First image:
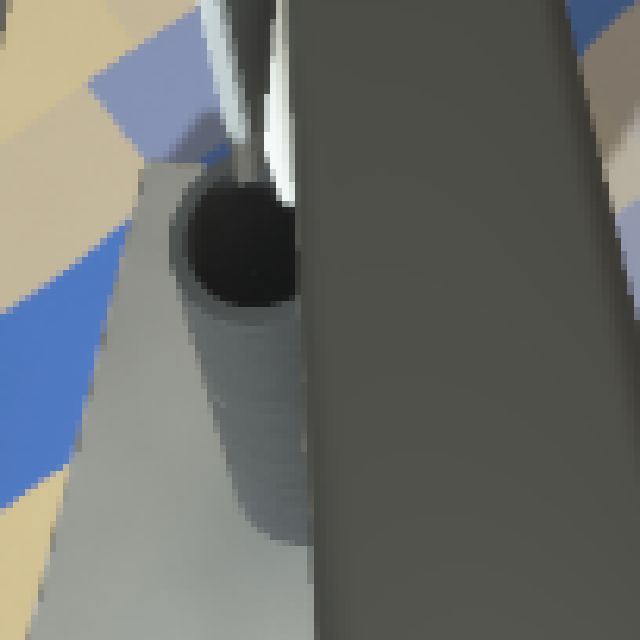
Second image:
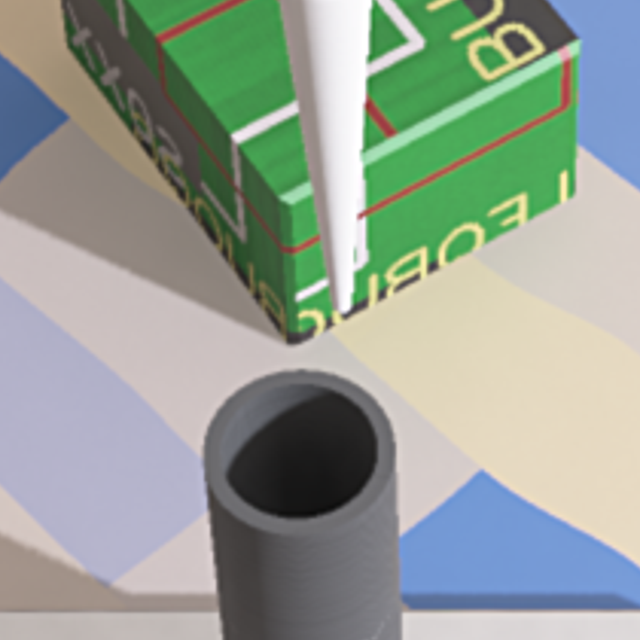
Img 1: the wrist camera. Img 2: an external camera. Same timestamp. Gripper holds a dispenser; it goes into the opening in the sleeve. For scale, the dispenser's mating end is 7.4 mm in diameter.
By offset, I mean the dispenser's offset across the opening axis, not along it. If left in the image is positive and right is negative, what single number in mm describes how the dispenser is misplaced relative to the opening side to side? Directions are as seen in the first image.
-2.8 mm

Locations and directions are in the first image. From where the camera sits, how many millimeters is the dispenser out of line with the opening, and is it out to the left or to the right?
2.8 mm, to the right

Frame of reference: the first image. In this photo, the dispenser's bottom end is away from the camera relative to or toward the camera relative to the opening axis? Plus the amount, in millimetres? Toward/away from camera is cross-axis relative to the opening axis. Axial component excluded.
Toward, 5.2 mm

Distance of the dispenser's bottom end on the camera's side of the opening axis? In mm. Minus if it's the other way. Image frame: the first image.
+5.2
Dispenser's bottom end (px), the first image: (290, 194)
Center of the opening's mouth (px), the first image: (262, 232)
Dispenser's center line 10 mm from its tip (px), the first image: (278, 132)
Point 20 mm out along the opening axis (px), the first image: (238, 116)
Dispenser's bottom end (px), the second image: (341, 305)
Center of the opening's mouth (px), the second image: (299, 451)
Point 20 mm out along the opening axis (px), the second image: (289, 318)
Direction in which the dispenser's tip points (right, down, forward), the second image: [-0.01, 0.60, 0.80]
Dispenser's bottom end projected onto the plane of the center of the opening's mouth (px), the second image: (346, 405)
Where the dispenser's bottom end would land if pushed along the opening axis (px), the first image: (305, 280)
